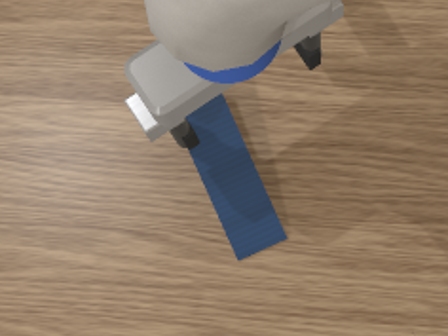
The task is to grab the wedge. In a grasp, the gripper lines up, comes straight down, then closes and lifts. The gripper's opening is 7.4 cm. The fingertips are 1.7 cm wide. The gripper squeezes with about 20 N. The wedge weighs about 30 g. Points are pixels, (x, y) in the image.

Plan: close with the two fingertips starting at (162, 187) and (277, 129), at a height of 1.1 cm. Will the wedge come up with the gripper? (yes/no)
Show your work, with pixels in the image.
Way in: clear.
The fingers overlap it by 0.5 cm from their tips.
Width at the pads: 3.0 cm
Once gripped, the pads press on it head-on.
Weight: about 30 g
Center of mass: (221, 158), 0.0 cm horizontally from the middle of where it's gripped
The pads can hold that.
Answer: yes
